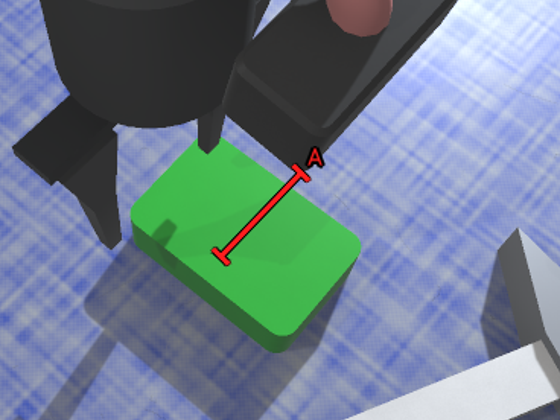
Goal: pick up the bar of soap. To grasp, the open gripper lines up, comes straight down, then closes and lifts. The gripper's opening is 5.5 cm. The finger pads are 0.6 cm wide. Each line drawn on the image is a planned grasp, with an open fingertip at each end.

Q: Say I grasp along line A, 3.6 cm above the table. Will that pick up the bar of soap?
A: No.
